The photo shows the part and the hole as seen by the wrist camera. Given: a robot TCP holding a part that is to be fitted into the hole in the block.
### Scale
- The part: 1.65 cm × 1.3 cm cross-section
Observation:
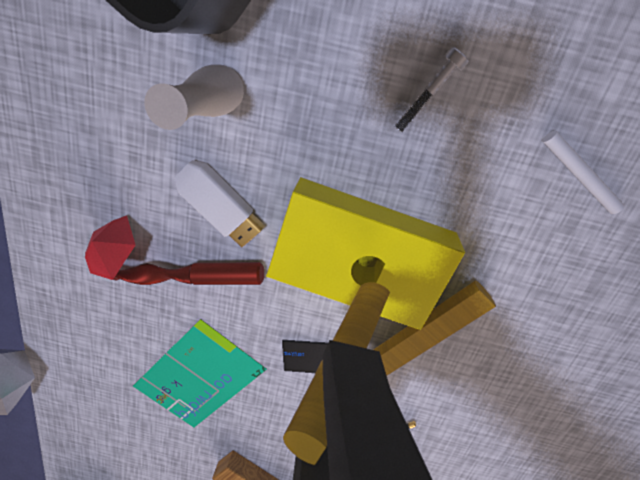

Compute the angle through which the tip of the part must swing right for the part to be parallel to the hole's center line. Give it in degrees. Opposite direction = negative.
-17
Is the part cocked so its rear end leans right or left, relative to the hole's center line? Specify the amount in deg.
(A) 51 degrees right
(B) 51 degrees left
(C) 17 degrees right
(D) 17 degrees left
D
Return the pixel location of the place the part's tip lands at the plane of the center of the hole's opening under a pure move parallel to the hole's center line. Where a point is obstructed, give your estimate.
(375, 278)
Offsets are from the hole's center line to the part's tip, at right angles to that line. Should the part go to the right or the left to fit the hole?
It should go to the left.
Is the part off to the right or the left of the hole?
It's off to the right.
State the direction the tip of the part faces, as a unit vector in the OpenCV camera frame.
[0.39, -0.52, 0.76]
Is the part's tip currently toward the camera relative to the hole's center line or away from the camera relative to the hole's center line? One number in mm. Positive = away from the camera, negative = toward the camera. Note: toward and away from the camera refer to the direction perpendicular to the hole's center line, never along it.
3.3
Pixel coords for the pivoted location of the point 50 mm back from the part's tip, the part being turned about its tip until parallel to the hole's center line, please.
(375, 379)
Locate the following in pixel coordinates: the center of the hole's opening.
(369, 272)
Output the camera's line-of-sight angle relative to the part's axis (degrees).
43 degrees
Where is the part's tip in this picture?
(375, 297)
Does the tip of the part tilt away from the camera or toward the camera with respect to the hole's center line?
Toward
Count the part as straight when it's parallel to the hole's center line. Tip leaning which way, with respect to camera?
Toward the camera.
